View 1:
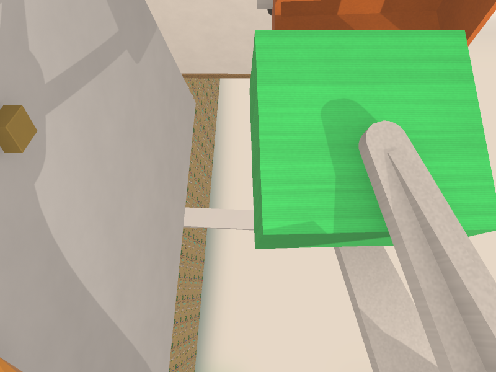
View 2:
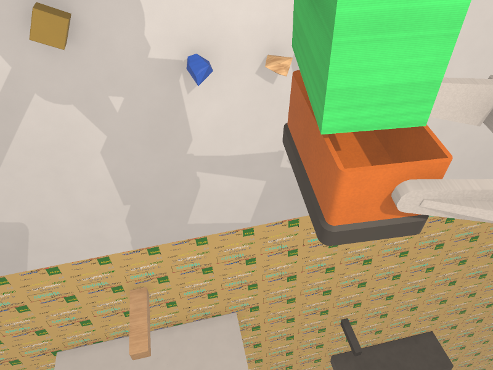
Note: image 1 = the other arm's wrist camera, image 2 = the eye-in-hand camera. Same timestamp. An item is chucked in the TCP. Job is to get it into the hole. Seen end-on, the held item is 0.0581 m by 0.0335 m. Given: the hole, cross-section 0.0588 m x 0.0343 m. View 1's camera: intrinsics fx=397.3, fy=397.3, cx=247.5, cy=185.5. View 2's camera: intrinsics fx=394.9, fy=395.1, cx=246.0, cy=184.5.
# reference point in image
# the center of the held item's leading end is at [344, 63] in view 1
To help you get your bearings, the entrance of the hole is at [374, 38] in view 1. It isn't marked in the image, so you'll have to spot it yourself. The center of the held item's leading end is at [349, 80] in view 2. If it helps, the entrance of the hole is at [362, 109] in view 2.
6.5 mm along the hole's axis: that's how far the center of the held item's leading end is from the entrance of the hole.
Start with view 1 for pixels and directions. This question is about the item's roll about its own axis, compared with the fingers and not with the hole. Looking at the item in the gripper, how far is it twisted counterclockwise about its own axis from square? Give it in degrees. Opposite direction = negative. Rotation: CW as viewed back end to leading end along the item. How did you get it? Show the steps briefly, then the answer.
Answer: Across its leading end, its midline runs from [251, 63] to [434, 62]
Square in the fingers, that would run from [252, 60] to [431, 65]
So it's rolled about 4° counterclockwise
So: 4

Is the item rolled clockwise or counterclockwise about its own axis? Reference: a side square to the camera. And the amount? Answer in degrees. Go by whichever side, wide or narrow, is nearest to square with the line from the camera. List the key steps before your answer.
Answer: Across its leading end, its midline runs from [251, 63] to [434, 62]
Square to the camera, that would run from [255, 78] to [445, 45]
So it's rolled about 19° clockwise
So: clockwise, 19 degrees

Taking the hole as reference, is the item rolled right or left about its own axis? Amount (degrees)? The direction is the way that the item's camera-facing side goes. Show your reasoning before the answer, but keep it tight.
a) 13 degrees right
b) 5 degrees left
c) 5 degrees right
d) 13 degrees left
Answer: Across its leading end, its midline runs from [251, 63] to [434, 62]
Matched to the hole, that would run from [251, 67] to [438, 58]
So it's rolled about 5° right
So: c

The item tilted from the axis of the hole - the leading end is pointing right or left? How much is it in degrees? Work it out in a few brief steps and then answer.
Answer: Leading end at [344, 63]
50 mm back along its center line: [360, 220]
If it were straight, that would be at [359, 219]
The difference has a component of 0.6 px right
At about 3.71 px/mm, that's 0.6 / 3.71 = 0.2 mm
Its back end leans asin(0.2 / 50) = 0° that way
So: 0 degrees

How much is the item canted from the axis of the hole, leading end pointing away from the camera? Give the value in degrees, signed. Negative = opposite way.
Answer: -3

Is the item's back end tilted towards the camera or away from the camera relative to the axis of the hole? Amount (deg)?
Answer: away, 3 degrees

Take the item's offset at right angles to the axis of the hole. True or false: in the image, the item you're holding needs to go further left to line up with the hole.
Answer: False
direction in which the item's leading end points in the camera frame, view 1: [-0.03, -0.97, 0.25]
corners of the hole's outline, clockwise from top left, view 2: [296, 72], [375, 66], [448, 157], [344, 168]
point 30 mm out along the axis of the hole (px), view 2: [383, 27]
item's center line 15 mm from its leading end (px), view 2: [356, 41]
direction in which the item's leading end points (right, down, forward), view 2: [0.04, 0.69, 0.72]
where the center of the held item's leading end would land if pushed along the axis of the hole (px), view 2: [346, 96]
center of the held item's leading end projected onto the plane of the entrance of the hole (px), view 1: [342, 45]
